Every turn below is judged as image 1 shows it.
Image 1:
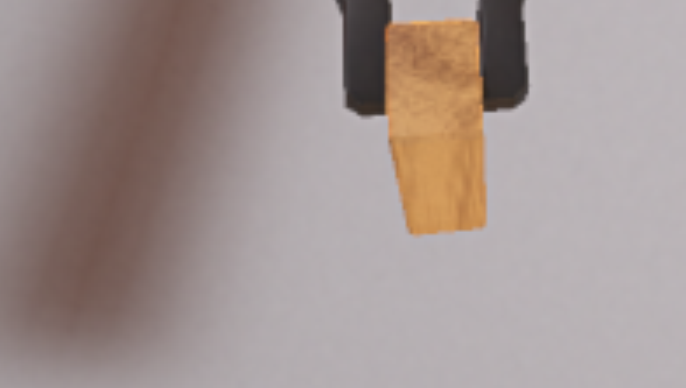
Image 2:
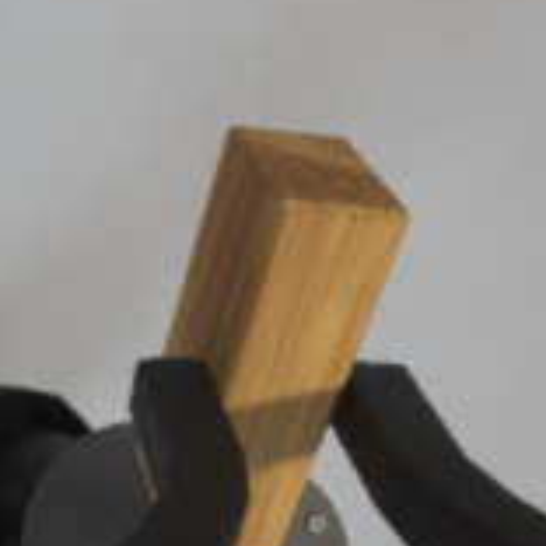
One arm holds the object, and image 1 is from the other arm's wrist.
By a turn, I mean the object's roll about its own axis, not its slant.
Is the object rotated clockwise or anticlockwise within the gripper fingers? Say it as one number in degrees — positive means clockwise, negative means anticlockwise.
-5
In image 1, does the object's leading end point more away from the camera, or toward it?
toward
